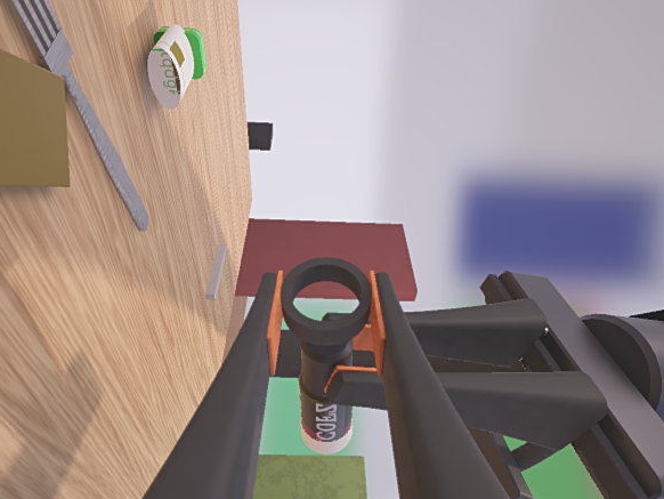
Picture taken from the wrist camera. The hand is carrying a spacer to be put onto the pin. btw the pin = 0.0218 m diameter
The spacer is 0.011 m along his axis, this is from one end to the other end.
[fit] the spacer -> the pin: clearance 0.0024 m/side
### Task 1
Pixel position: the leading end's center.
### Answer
[326, 307]

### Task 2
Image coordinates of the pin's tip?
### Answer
[326, 338]

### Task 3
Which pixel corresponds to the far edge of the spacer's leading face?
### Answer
[326, 274]

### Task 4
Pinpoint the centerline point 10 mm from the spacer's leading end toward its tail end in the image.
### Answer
[326, 292]

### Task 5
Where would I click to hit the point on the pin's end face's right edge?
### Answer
[348, 338]

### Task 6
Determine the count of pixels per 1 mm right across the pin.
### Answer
2.4

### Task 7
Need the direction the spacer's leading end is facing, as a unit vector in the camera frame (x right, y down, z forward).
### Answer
[0.01, 0.66, 0.75]

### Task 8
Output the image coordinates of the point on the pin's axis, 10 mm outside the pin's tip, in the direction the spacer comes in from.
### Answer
[326, 321]

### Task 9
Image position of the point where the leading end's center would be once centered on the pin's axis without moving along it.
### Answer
[326, 311]

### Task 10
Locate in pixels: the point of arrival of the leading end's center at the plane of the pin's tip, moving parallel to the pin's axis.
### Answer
[326, 334]

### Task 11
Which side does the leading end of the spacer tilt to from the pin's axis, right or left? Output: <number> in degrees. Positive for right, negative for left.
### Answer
0.0

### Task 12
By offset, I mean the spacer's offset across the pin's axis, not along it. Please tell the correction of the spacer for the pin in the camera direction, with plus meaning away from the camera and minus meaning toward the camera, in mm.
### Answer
-2.2 mm

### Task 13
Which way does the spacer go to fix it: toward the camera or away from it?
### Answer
Toward the camera, 2.2 mm.

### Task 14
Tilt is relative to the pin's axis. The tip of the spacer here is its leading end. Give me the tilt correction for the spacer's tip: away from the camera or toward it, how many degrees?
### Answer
Toward the camera, 10.2°

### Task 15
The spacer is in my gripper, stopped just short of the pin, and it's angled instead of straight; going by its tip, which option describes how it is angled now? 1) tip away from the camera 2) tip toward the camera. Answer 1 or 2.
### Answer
1
